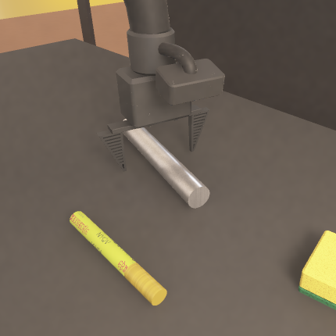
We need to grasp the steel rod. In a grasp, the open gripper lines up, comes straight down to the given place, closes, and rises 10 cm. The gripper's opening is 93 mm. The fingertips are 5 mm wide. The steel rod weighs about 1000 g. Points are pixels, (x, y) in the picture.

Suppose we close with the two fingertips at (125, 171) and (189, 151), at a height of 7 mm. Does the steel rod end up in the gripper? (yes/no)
yes
